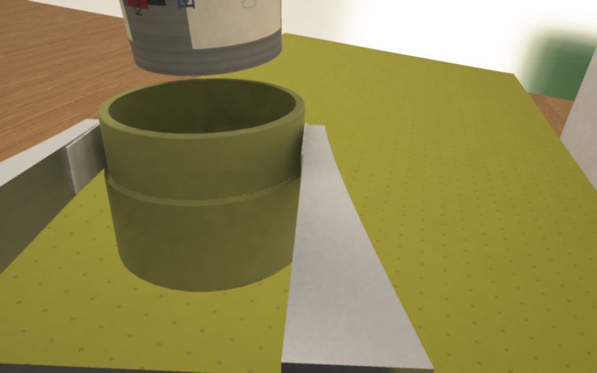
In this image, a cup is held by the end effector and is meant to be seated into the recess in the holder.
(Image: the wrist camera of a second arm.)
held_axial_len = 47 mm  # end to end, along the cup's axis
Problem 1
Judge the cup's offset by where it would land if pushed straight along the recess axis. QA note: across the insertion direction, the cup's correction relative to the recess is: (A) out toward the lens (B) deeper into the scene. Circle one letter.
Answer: A
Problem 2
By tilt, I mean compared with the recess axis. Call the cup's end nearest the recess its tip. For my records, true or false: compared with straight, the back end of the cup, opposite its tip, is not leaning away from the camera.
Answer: True
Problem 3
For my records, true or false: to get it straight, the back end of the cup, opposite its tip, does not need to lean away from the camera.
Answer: False
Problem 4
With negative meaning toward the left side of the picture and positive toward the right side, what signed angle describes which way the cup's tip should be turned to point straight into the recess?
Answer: -4°
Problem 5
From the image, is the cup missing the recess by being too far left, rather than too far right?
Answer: No
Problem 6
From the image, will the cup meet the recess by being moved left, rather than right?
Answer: Yes
